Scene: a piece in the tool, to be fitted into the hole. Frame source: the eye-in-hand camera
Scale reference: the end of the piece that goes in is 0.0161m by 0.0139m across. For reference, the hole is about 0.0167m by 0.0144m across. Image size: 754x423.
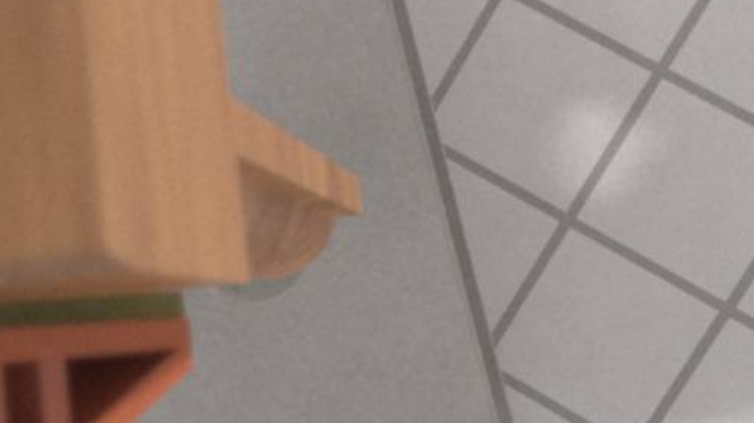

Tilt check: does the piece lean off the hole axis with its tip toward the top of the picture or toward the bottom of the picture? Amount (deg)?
down, 10°
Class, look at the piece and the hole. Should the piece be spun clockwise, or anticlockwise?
anticlockwise
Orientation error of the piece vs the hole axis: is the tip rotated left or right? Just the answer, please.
right
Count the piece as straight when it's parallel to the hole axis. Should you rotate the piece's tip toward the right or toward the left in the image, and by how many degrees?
Toward the left, 2°
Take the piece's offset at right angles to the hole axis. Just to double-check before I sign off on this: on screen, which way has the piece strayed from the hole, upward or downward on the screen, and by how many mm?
Upward, 10 mm
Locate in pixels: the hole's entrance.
[249, 244]
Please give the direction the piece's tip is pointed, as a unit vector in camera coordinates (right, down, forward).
[0.31, 0.12, 0.94]
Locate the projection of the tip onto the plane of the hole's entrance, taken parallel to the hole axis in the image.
[318, 169]
